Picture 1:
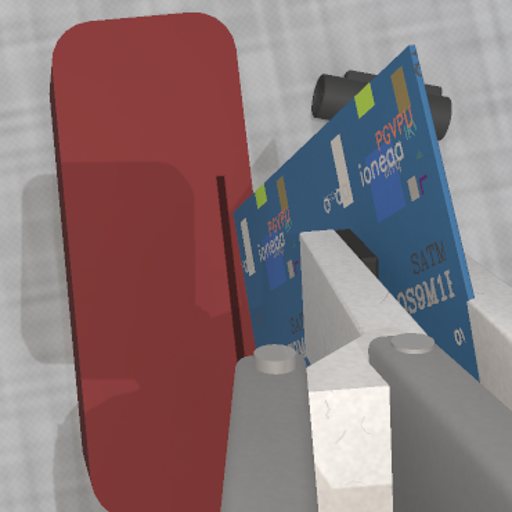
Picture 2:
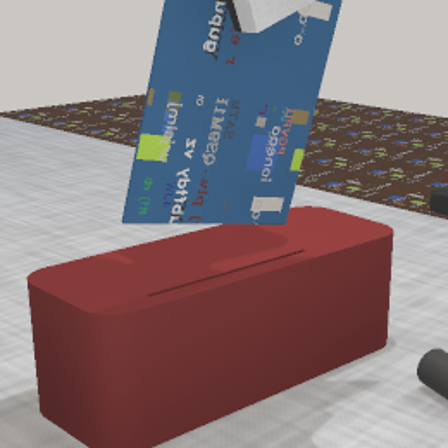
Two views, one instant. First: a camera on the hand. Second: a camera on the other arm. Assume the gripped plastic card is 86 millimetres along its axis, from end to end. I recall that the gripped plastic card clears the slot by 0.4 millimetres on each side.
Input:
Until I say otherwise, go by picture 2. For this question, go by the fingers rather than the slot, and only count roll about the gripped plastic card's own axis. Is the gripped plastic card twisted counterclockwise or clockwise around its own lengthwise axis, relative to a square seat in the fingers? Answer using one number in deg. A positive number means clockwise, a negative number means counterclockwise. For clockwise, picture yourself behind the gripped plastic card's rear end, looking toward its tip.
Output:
-1

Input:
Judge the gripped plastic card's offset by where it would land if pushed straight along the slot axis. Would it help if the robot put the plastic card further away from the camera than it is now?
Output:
Yes

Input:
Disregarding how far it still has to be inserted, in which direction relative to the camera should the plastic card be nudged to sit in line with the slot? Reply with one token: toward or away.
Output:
away

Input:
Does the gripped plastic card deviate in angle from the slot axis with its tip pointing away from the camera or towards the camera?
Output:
Towards

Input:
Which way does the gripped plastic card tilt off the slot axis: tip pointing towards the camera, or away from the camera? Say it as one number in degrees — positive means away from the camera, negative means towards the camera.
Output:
-2

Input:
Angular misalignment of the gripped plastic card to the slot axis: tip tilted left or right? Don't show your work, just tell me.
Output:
Left

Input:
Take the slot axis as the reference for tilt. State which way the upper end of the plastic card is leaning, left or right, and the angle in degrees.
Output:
Right, 13 degrees
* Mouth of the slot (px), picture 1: (234, 300)
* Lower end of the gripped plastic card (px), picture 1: (256, 340)
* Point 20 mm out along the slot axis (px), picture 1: (253, 302)
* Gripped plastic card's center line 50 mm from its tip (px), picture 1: (350, 291)
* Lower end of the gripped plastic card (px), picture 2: (210, 223)
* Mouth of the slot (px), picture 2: (232, 270)
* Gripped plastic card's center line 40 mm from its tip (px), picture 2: (246, 66)
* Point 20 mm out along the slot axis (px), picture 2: (231, 197)
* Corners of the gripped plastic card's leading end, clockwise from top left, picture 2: (126, 222), (279, 223), (282, 224), (128, 223)
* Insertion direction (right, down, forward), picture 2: [-0.03, 0.93, 0.37]
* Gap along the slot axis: 15 mm
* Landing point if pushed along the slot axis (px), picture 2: (211, 278)
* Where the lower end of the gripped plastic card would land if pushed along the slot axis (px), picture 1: (242, 336)
